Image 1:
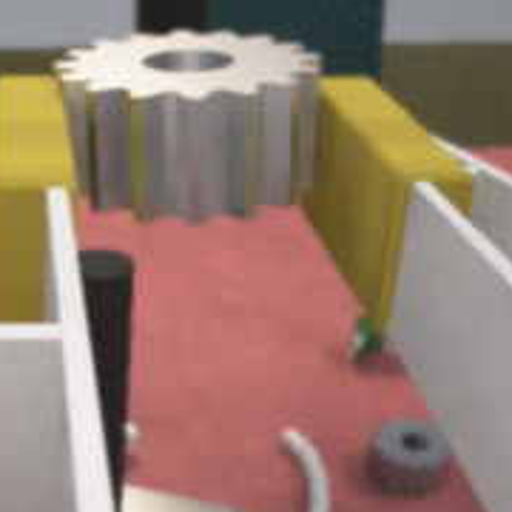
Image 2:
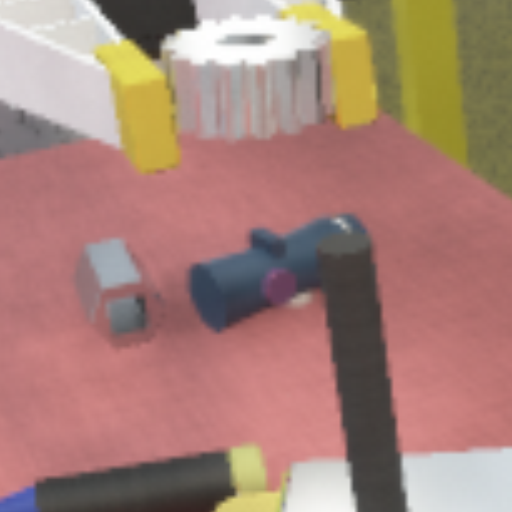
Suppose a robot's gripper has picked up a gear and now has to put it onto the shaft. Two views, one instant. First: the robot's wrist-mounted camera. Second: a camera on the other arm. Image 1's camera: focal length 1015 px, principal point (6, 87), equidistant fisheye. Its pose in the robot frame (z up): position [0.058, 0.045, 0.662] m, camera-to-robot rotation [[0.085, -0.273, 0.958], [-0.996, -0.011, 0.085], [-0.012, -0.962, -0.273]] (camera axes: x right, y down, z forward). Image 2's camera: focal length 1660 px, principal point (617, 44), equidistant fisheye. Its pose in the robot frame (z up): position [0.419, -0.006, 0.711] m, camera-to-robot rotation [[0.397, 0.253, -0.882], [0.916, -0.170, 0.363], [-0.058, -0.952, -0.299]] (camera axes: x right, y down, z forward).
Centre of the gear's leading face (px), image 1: (189, 174)
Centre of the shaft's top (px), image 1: (99, 262)
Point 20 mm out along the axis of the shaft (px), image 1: (102, 117)
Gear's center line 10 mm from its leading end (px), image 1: (188, 85)
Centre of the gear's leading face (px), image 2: (251, 112)
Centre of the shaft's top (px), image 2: (344, 243)
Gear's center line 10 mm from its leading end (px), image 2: (246, 55)
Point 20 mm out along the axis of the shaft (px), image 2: (329, 127)
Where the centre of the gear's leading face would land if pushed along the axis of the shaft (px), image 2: (265, 217)
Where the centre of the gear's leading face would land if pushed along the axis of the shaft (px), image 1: (180, 328)

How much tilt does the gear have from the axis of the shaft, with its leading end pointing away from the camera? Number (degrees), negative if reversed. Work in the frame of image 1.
-0.1

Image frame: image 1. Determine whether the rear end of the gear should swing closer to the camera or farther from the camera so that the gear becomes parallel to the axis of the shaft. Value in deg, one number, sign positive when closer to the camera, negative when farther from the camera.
0.1

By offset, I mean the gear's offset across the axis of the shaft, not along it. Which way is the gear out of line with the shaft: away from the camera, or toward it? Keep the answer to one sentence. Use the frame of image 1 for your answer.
It is out of line toward the camera.

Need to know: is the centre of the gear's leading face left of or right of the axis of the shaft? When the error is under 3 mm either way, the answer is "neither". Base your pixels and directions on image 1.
Right

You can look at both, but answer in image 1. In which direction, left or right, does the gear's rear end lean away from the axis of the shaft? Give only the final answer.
Left
